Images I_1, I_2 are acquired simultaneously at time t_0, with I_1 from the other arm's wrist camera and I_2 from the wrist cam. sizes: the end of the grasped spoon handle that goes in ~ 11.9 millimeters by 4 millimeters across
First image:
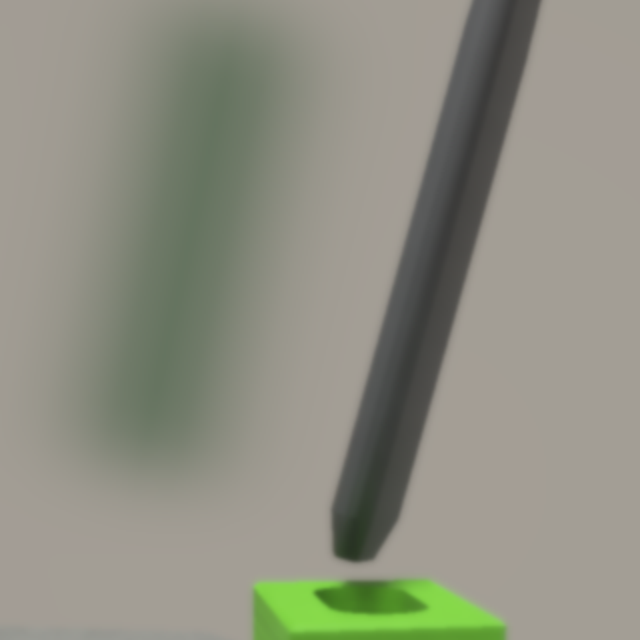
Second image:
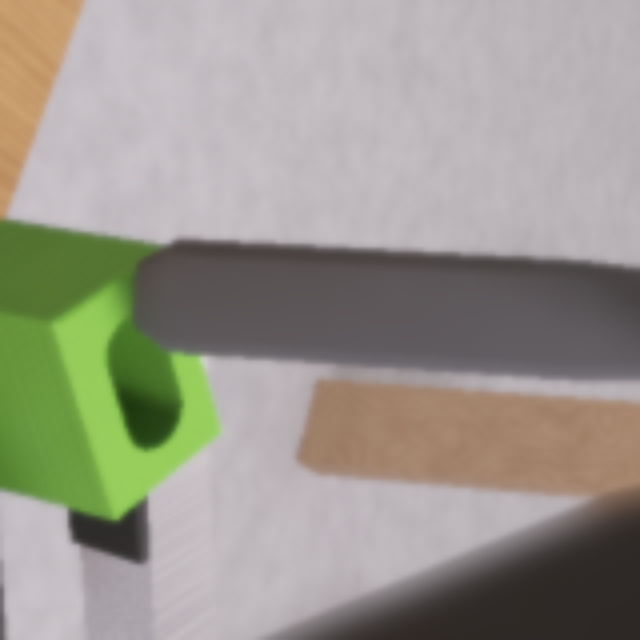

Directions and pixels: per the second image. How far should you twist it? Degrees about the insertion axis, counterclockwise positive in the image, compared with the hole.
+28
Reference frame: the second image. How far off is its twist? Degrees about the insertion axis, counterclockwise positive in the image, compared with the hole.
-28
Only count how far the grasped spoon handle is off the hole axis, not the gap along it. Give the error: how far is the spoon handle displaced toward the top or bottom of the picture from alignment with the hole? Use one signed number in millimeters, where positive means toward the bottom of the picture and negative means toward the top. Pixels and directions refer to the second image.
-8.7 mm
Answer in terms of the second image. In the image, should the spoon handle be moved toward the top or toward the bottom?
Bottom
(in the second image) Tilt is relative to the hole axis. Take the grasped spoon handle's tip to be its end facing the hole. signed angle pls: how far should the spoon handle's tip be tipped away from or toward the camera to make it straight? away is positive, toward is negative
+14°
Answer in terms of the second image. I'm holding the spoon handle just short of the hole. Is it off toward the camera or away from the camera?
It's off toward the camera.
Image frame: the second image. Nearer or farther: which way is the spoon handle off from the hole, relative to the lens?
Nearer
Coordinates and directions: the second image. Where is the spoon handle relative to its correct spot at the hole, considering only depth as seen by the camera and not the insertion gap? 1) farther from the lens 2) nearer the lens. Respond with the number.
2
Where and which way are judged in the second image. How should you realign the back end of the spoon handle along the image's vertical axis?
Tilt it down
